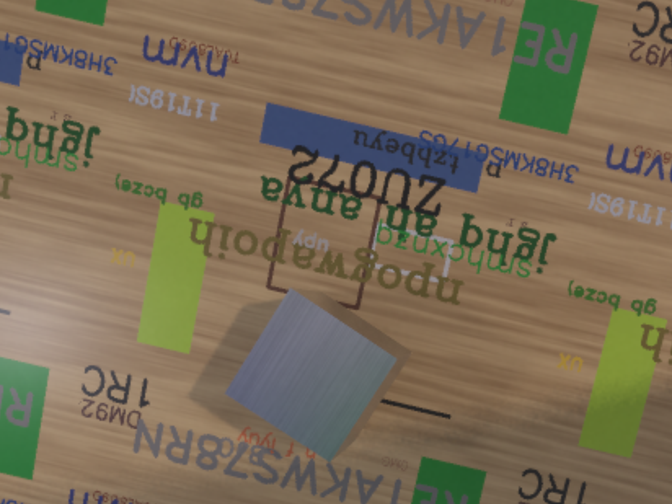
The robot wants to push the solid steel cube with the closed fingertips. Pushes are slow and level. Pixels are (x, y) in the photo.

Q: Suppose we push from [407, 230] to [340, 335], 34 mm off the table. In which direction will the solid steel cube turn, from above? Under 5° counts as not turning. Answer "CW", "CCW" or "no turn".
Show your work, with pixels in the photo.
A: In the photo, it goes mostly down.
The center of mass is at [325, 371]. Projected to the push's height, it's at [317, 374].
The push's line passes through the center of mass.
Pushing down, through the center of mass, slides it with almost no turn.
Answer: no turn
